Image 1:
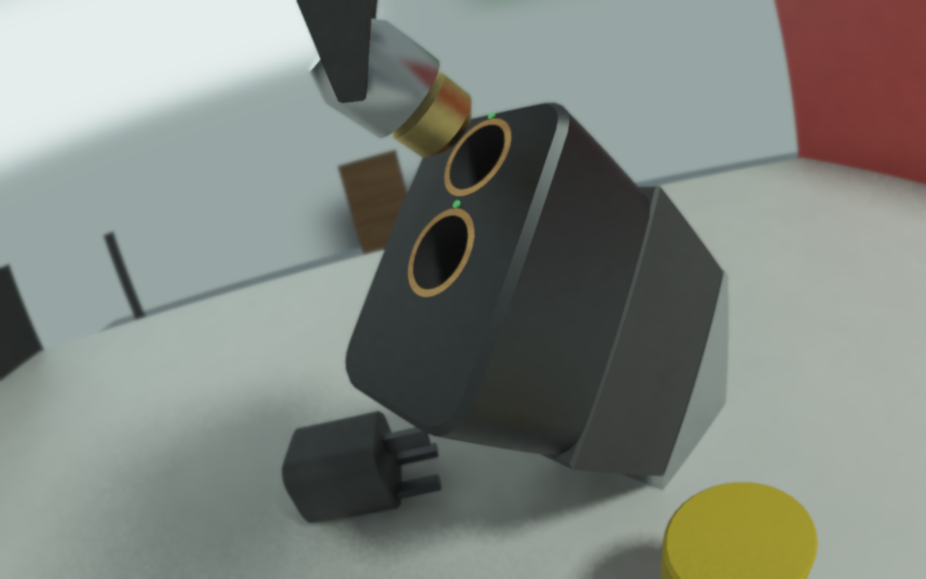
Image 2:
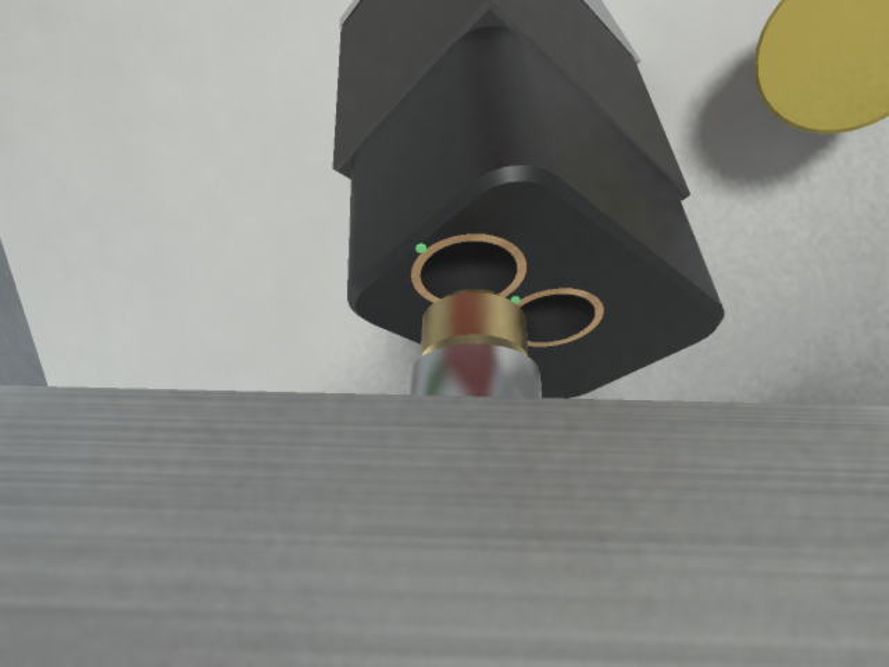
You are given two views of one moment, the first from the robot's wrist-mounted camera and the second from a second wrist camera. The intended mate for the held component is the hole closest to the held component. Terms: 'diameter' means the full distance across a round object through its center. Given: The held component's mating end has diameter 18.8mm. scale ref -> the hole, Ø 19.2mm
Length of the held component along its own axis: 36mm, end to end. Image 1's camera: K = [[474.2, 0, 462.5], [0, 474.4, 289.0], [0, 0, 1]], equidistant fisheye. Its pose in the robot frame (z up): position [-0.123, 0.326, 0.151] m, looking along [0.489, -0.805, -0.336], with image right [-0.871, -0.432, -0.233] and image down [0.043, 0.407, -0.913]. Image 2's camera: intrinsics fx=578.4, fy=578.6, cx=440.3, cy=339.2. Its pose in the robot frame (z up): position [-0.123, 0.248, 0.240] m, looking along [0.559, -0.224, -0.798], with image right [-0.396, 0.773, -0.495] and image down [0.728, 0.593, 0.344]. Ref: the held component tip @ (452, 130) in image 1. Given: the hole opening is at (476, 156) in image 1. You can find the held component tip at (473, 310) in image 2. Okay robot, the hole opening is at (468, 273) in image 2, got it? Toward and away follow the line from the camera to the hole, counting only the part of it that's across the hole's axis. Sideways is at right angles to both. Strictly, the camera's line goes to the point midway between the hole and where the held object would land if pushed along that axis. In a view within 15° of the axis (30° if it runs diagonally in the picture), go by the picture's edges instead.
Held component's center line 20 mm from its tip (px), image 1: (385, 82)
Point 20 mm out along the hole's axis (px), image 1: (415, 113)
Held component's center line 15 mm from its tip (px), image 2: (474, 382)
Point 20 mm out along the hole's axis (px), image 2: (478, 361)
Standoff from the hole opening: 10.0 mm
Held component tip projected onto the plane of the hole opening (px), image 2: (469, 268)
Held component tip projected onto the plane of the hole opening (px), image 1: (480, 151)

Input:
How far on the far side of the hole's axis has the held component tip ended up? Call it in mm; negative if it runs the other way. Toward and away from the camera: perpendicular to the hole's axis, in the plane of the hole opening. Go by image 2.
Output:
-1.7

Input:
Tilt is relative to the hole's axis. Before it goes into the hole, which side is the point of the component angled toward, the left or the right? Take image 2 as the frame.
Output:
It's angled toward the right.

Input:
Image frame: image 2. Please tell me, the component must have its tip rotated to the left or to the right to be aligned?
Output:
To the left.
